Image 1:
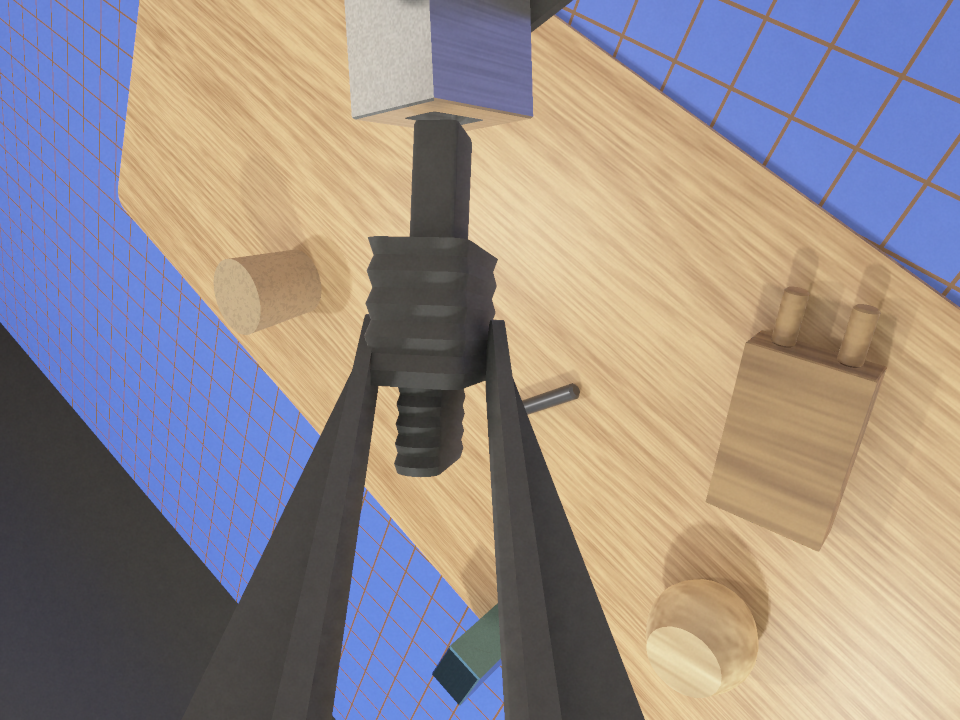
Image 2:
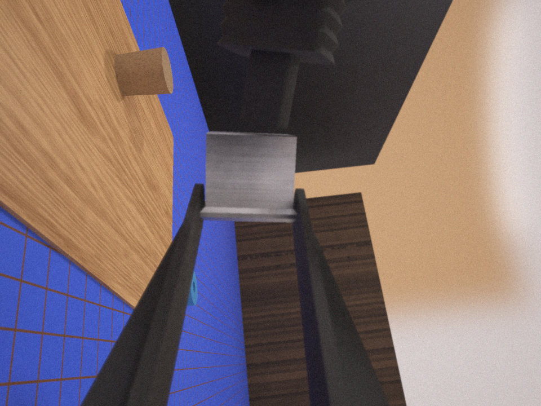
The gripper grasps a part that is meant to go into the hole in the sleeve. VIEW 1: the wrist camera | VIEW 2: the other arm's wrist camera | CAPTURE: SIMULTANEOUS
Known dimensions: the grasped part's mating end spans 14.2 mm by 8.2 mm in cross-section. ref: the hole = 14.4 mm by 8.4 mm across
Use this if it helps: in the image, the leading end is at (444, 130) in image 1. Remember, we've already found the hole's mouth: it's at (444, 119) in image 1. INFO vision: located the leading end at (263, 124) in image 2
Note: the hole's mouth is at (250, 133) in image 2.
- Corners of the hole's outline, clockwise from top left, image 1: (402, 118), (433, 111), (485, 120), (454, 126)
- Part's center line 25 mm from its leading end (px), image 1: (438, 266)
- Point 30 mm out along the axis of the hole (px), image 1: (451, 276)
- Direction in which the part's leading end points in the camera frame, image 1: [0.04, -1.00, -0.04]
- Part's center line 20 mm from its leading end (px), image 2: (274, 60)
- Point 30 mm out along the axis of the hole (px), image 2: (254, 37)
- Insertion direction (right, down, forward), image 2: [-0.04, 0.98, 0.18]
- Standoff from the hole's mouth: 0.30 cm
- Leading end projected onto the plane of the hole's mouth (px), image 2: (263, 134)
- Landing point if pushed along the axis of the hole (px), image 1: (443, 114)

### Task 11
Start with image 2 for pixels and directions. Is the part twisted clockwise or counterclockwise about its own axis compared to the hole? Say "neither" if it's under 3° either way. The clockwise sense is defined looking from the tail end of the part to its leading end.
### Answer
Clockwise

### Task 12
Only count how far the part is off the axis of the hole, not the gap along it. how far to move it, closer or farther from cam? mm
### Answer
farther, 3.3 mm

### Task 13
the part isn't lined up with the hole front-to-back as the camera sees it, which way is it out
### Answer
forward, toward the camera

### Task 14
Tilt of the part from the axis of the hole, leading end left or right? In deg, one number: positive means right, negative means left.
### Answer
-8

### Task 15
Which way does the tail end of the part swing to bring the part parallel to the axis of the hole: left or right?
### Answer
Left

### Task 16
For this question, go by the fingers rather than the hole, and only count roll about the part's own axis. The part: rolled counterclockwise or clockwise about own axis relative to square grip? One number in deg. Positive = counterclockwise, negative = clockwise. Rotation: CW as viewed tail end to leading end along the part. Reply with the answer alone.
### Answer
14

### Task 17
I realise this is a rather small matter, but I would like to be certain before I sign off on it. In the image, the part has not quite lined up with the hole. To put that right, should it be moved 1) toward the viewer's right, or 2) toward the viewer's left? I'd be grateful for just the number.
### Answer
2
